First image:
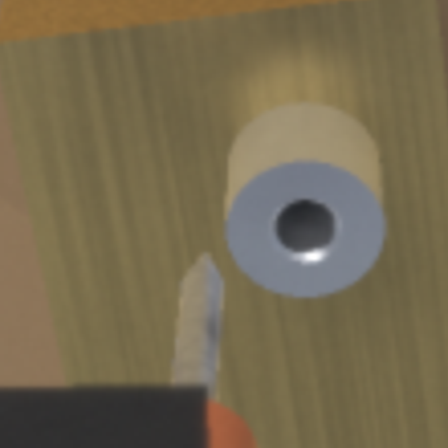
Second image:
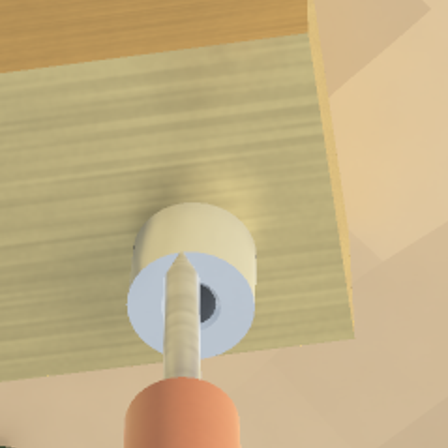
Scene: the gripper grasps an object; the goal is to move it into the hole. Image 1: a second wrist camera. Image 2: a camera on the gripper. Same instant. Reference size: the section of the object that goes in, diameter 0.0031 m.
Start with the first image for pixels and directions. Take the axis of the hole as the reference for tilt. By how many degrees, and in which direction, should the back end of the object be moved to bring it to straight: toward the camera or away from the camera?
3°, away from the camera
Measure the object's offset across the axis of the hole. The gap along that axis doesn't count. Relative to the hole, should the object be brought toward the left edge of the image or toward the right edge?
It should be brought toward the right edge.
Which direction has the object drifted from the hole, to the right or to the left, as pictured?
It has drifted to the left.
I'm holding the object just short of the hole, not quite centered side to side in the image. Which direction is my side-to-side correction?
Rightward.
